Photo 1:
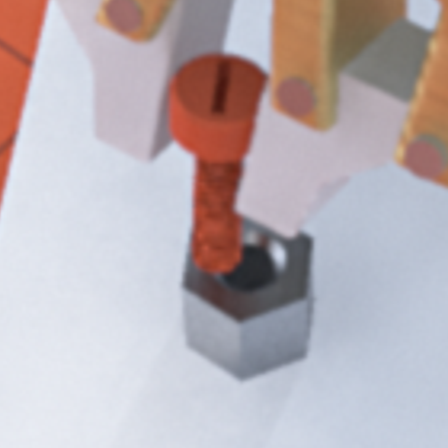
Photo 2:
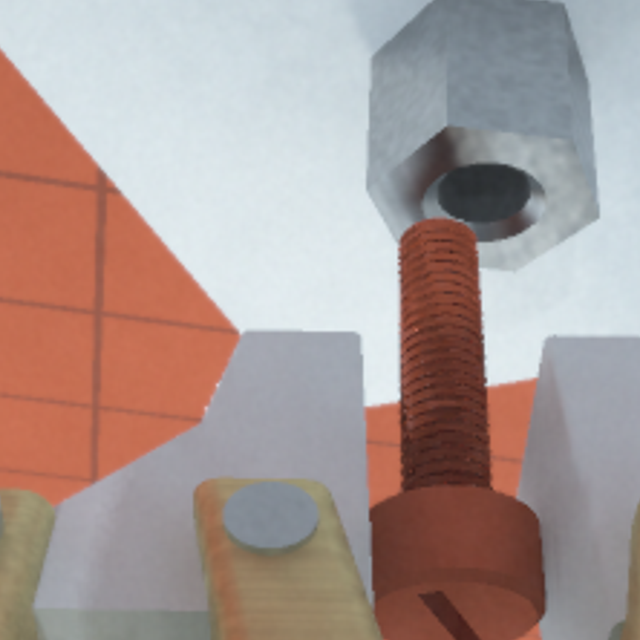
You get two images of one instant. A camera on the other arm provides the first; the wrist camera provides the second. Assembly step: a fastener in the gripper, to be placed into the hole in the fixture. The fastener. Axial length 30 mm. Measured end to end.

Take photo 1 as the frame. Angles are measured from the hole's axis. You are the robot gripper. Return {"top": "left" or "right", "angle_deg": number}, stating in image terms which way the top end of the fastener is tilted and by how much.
{"top": "right", "angle_deg": 3}
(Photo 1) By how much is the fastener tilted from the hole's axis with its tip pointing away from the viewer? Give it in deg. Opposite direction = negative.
-3
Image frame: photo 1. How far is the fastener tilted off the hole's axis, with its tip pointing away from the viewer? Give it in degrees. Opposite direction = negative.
-3
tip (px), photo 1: (215, 254)
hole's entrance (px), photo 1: (248, 262)
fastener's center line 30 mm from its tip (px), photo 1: (221, 87)
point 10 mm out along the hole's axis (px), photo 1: (246, 214)
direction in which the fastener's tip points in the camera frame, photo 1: [-0.01, 0.66, 0.75]
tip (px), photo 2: (437, 243)
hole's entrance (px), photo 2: (483, 204)
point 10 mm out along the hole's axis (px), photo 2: (486, 317)
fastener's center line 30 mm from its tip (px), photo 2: (451, 617)
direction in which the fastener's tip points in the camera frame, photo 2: [0.03, -0.83, 0.55]
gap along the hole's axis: 2.1 mm
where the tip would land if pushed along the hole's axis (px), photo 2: (437, 220)
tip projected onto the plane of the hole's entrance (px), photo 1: (216, 264)
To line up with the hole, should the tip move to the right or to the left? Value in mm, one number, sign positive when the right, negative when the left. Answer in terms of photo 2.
3.4
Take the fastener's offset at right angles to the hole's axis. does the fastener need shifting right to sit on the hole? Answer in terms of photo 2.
yes
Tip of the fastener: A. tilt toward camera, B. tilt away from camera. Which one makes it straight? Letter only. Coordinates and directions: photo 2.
A
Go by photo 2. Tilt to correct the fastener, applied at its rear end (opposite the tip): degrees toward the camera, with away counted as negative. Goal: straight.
-4°
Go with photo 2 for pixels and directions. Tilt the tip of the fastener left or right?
Right
